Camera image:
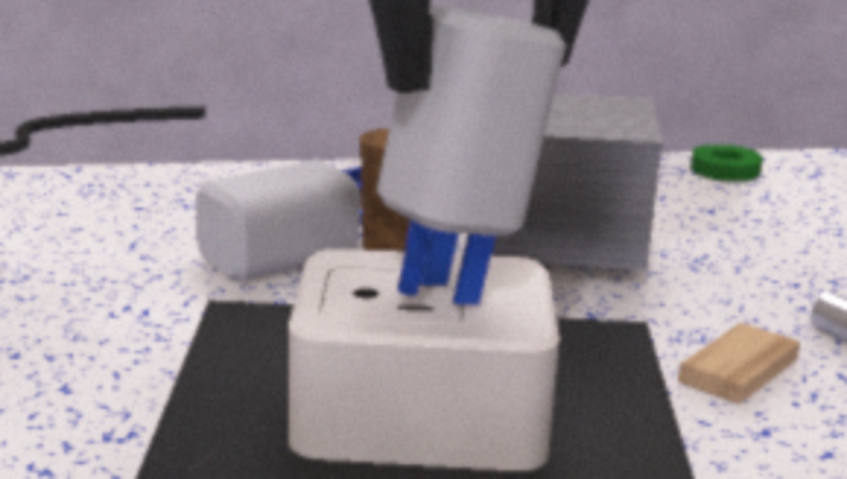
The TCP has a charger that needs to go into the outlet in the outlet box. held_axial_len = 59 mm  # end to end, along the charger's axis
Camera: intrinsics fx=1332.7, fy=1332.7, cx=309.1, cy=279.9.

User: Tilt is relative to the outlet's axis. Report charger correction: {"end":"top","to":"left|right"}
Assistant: {"end":"top","to":"left"}
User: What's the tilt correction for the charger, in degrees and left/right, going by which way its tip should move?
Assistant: 9.4° right
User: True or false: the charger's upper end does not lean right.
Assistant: false
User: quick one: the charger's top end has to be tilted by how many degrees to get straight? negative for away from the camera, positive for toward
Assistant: +8.8°
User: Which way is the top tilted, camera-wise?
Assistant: Away from the camera.
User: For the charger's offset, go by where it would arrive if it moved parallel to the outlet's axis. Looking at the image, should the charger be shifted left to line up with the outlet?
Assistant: Yes
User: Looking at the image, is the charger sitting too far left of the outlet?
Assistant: No
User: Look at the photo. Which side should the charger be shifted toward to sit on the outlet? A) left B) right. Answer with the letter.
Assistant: A
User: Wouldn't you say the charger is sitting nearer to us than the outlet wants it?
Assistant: Yes
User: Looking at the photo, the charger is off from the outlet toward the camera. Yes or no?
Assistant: Yes
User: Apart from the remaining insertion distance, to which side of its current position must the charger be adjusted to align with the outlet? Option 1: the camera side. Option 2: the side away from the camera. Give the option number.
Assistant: 2
